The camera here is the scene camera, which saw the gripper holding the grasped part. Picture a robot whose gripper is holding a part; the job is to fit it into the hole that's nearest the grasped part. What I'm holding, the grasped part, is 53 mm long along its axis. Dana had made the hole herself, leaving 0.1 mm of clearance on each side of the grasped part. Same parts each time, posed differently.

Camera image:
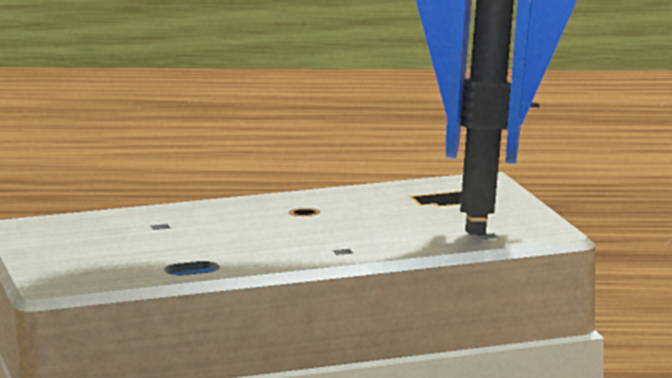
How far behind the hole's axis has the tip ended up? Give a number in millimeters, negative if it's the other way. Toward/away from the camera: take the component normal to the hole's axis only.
0.5
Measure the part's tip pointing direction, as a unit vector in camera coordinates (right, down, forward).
[-0.09, 0.97, 0.24]

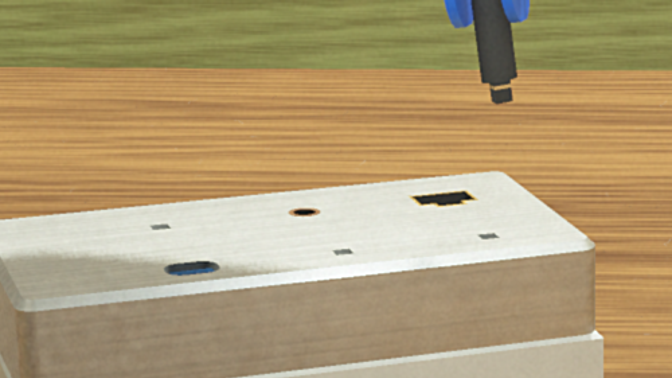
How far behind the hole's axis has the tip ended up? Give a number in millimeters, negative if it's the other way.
-4.2
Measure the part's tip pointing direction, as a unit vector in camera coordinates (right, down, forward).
[0.12, 0.95, 0.30]

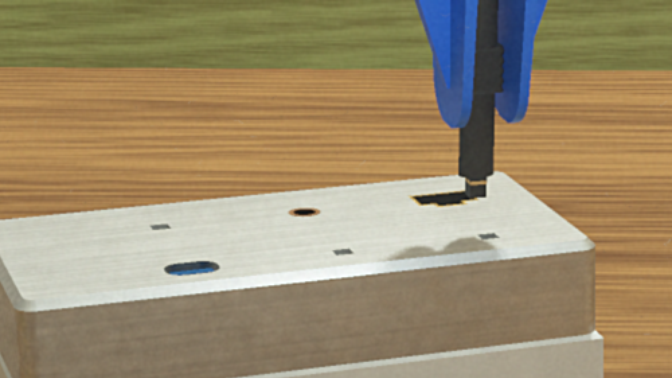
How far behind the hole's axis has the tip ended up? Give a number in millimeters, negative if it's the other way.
1.1
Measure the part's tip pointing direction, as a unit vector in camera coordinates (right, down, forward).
[-0.03, 0.93, 0.37]

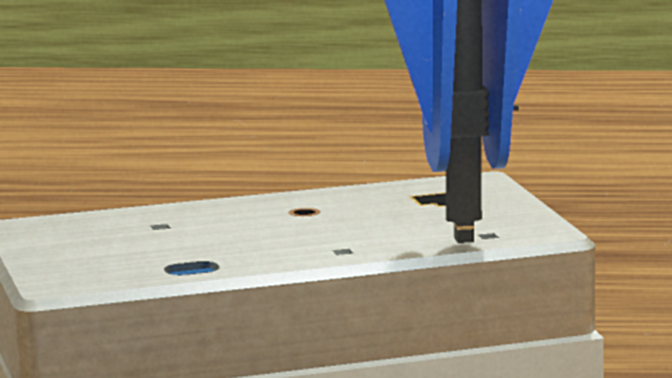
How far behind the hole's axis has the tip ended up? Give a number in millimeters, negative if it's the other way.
-6.6
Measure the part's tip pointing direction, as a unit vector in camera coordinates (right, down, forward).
[-0.01, 0.95, 0.33]

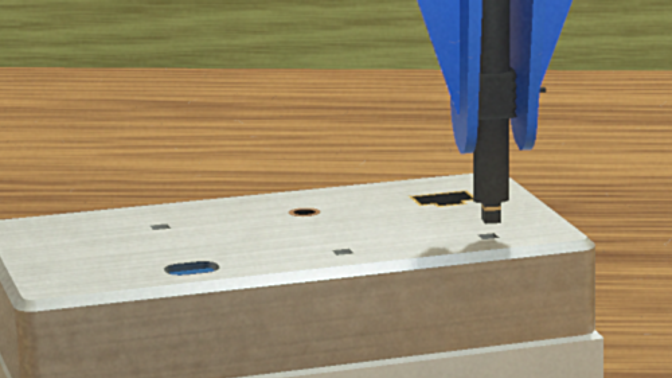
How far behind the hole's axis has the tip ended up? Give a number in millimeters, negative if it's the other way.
-2.6
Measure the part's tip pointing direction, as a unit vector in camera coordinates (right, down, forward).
[-0.01, 0.94, 0.34]

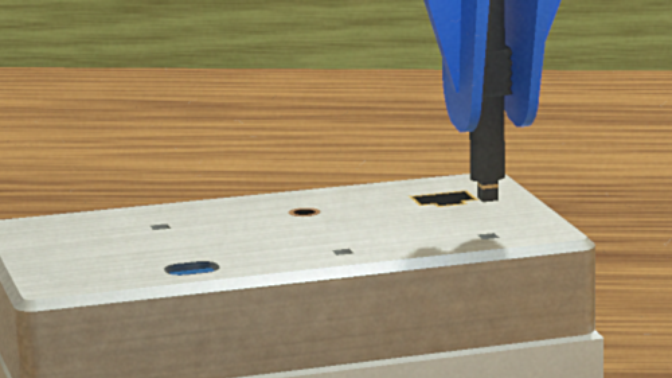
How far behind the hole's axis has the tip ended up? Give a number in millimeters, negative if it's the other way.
0.0
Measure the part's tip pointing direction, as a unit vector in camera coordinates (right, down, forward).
[0.00, 0.94, 0.35]

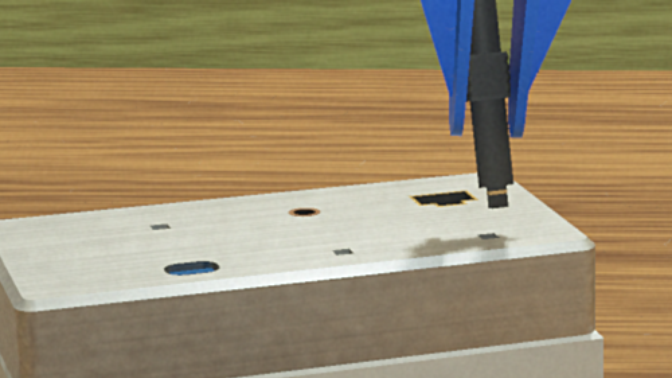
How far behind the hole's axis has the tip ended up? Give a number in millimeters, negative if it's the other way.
1.3
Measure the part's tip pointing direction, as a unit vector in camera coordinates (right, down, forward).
[0.10, 0.99, 0.12]

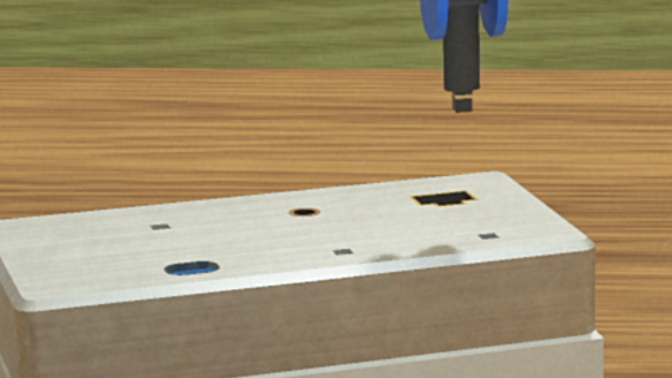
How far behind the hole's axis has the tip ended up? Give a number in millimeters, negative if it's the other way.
2.6
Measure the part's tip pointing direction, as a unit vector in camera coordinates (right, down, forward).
[0.00, 0.94, 0.35]
